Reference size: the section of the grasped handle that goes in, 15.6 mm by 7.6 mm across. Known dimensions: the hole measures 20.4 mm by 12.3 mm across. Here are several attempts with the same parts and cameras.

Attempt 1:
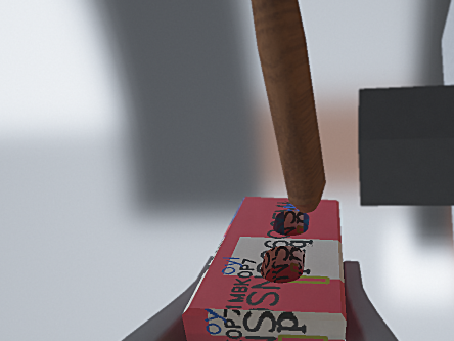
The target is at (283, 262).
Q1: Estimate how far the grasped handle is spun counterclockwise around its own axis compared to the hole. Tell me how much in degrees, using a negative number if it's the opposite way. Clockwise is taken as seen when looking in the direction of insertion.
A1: -15
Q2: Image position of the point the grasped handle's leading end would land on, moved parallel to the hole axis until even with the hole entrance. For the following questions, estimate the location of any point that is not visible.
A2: (309, 263)

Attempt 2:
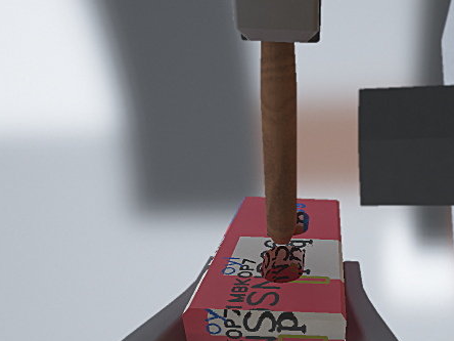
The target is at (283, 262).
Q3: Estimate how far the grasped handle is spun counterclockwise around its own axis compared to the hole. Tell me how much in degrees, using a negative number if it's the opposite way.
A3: 0
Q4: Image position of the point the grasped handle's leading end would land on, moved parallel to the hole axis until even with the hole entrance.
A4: (283, 262)

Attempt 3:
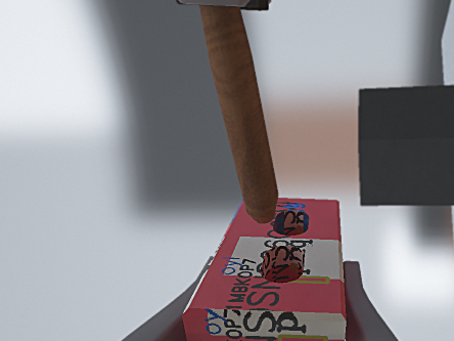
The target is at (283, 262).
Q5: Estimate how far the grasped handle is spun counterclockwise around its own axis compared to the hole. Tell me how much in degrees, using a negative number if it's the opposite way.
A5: 0
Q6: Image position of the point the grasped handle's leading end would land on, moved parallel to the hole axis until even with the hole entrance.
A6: (268, 260)

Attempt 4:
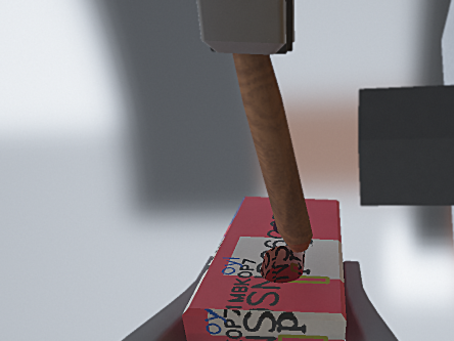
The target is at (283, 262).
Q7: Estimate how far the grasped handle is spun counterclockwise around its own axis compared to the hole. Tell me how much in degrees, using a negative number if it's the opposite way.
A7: 22
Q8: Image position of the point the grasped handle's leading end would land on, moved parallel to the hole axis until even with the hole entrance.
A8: (297, 267)

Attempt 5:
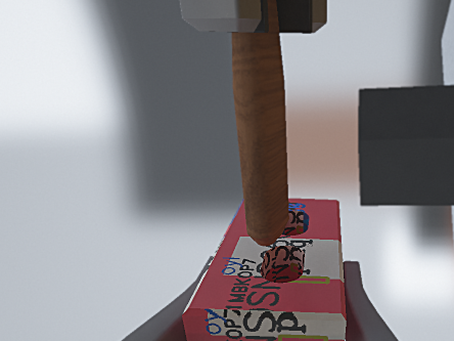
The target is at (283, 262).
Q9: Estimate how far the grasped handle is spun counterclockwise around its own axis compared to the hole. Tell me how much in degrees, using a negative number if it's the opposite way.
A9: -18
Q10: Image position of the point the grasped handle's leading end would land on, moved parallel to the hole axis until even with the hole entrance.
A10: (271, 269)

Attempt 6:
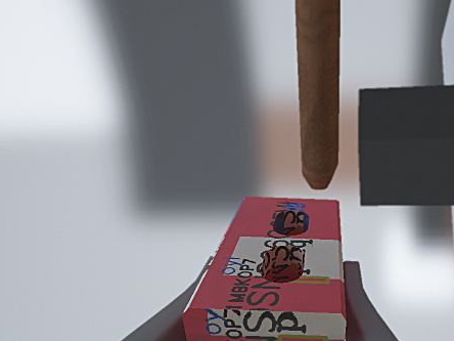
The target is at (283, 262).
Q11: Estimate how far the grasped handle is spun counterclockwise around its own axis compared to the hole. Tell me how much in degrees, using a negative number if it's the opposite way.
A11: -12
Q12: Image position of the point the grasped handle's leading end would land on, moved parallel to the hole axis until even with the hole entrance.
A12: (318, 264)

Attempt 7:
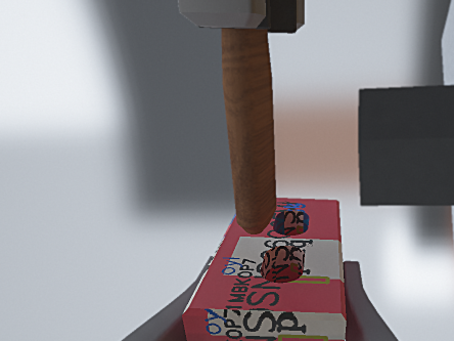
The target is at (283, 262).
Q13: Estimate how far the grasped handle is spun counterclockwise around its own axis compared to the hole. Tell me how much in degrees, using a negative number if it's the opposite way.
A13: -16
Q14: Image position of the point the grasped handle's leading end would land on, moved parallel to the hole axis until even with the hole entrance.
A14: (260, 257)

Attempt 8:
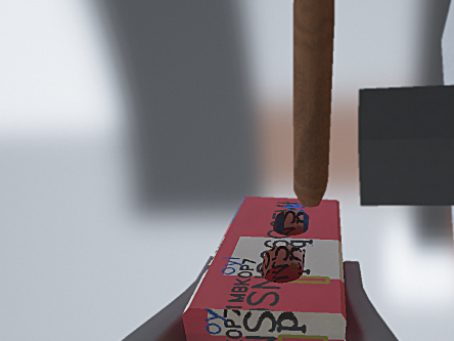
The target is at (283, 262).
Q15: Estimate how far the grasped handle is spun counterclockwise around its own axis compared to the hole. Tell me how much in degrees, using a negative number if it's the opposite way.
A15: -4
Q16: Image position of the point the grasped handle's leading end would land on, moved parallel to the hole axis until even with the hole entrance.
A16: (309, 278)
